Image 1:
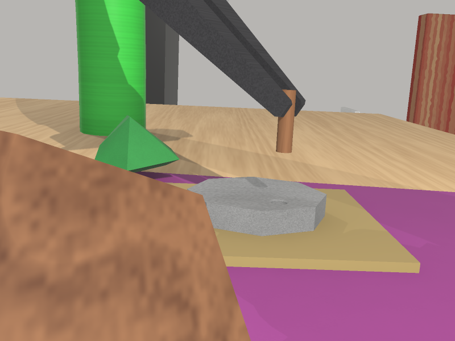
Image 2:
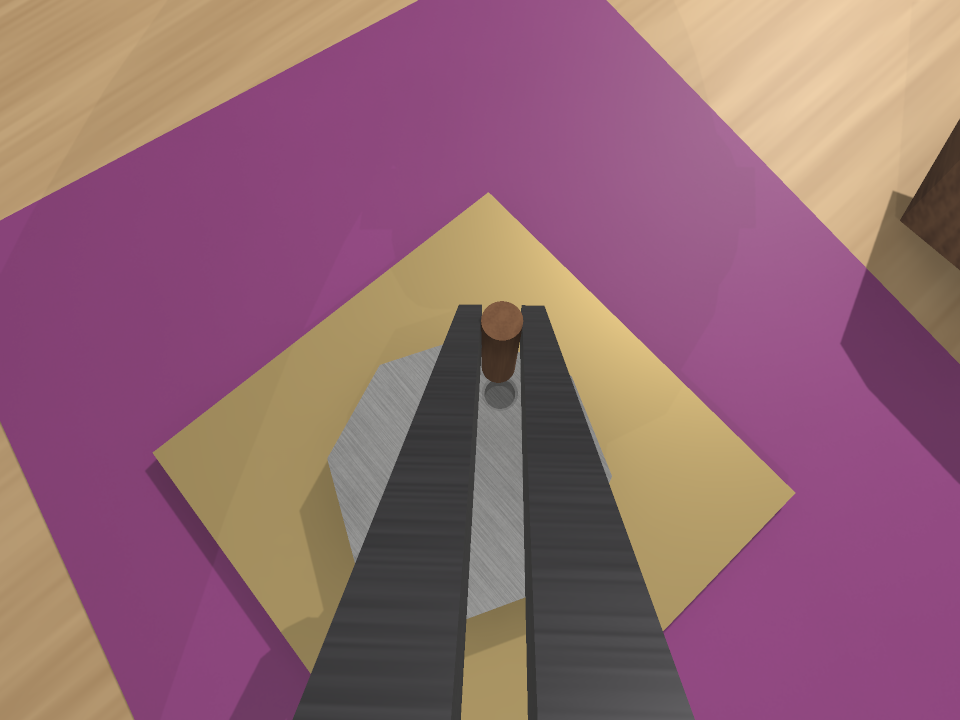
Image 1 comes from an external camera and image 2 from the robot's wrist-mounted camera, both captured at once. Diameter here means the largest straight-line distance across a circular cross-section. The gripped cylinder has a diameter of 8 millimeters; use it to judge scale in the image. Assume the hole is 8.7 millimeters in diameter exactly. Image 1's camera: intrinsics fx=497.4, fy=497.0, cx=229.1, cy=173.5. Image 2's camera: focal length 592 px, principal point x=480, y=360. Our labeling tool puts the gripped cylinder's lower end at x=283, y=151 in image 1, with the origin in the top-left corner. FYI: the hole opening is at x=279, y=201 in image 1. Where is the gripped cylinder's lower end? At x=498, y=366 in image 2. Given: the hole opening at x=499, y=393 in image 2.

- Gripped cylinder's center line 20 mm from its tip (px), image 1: x=286, y=111
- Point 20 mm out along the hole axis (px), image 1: x=281, y=163
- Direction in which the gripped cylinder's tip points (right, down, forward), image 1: [-0.05, 0.98, 0.21]
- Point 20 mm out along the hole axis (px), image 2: x=501, y=373
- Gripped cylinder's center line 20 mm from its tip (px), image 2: x=500, y=339
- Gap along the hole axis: 26 mm
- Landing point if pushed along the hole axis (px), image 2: x=496, y=393
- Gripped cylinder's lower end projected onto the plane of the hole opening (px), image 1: x=280, y=201

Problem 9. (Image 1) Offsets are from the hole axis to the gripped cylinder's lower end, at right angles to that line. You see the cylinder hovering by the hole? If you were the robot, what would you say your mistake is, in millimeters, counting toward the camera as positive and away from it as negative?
-1 mm

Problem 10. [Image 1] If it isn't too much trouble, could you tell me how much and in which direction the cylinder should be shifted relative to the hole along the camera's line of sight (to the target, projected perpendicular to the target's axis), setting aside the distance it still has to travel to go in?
1 mm toward the camera

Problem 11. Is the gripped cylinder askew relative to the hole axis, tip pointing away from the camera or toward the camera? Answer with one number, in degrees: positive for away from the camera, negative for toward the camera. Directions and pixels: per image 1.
0.0
